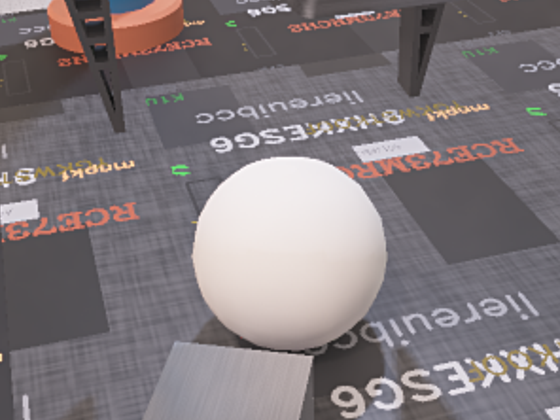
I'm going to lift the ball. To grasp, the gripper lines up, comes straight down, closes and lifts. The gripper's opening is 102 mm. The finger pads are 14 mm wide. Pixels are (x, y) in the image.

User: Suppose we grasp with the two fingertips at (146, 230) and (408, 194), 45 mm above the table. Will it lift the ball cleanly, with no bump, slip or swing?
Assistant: Yes
